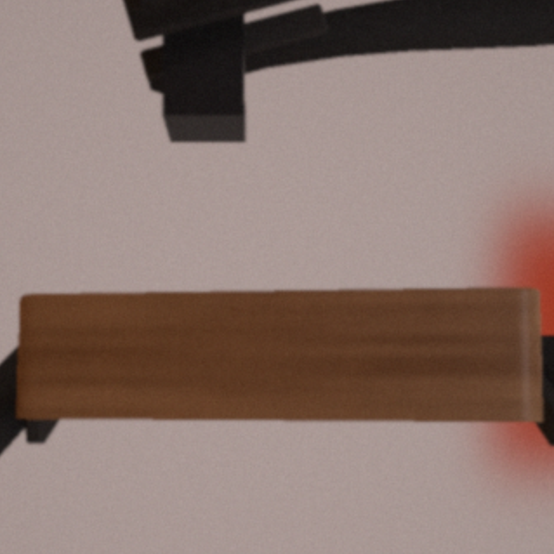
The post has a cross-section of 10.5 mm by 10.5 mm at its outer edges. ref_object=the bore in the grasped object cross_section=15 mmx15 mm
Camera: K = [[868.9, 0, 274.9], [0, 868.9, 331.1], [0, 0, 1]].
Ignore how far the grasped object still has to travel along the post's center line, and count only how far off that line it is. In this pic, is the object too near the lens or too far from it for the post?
Too near
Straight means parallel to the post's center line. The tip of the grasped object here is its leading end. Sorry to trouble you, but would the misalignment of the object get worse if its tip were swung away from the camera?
No
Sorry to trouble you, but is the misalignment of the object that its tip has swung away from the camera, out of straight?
No
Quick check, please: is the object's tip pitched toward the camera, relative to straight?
Yes
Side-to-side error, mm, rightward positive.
11.2 mm
